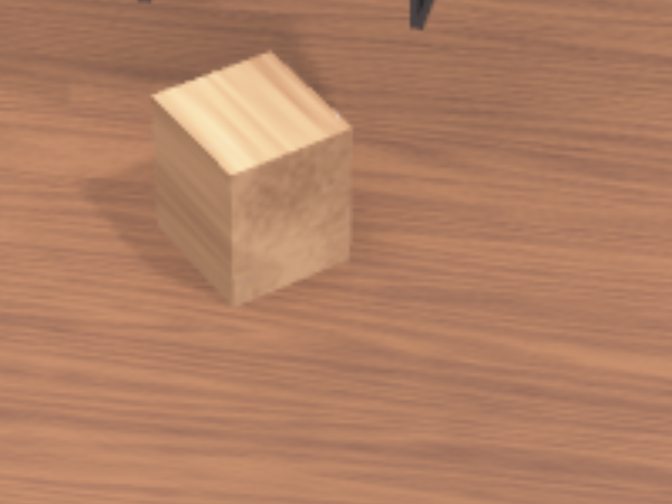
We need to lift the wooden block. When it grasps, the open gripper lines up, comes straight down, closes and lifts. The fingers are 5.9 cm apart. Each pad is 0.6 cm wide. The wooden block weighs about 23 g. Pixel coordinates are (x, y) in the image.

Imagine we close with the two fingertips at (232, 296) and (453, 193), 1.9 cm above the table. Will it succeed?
No.
